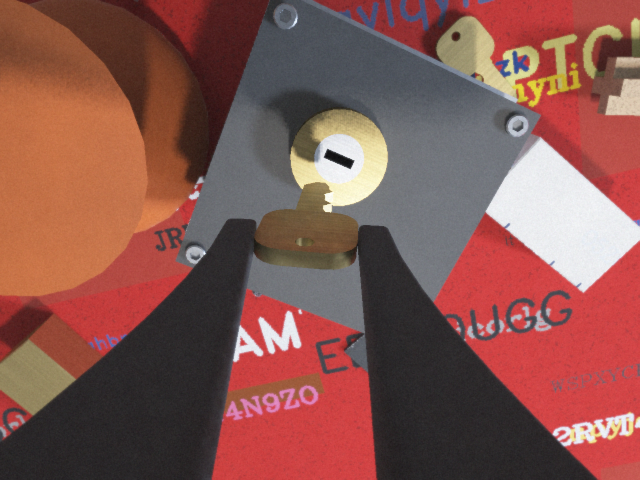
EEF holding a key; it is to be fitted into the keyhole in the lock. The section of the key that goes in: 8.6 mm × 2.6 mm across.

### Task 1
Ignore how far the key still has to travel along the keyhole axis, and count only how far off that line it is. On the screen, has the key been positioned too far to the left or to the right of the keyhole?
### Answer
It has been positioned too far to the left.
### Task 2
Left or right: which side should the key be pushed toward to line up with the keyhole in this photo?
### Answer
right
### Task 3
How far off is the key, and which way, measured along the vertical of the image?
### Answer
5.6 mm toward the bottom
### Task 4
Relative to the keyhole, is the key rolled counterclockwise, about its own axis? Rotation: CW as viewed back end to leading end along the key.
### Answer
Yes
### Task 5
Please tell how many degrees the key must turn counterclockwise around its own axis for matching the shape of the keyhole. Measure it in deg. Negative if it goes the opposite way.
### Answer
-20
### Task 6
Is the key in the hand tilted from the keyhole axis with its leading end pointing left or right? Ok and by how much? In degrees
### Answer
Right, 5°
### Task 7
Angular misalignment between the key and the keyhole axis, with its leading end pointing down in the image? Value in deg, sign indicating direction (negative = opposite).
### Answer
-4
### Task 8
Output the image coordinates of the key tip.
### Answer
(320, 186)
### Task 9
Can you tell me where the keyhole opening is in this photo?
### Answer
(339, 159)
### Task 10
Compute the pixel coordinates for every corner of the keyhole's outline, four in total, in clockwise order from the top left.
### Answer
(327, 148), (354, 160), (350, 169), (323, 157)
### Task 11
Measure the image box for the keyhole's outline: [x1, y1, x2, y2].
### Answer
[323, 148, 354, 169]
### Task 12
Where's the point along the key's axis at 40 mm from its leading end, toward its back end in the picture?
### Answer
(304, 250)
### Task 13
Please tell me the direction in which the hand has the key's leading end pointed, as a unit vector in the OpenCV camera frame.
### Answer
[0.09, -0.42, 0.90]
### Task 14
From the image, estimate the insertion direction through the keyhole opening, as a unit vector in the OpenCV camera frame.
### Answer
[-0.01, -0.35, 0.94]
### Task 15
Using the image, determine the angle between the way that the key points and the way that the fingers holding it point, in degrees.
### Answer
10°
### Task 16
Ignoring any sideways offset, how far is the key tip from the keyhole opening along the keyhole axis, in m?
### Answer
Hard to tell from nearly end-on: roughly 0.0000 to 0.0150 m. A look from the side would settle it.
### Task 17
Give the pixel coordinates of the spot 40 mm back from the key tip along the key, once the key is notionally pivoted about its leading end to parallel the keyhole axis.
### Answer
(322, 236)
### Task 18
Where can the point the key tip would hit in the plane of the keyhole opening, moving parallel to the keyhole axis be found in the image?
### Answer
(320, 177)
